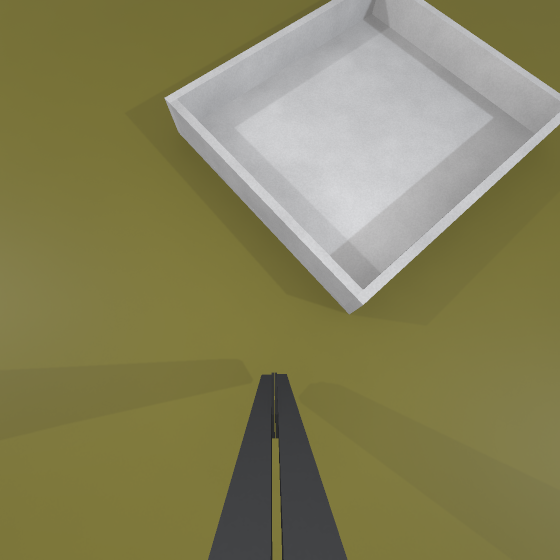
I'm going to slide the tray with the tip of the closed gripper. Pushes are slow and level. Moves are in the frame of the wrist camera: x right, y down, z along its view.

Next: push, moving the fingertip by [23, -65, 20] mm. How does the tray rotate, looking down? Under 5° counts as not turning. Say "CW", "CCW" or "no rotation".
no rotation
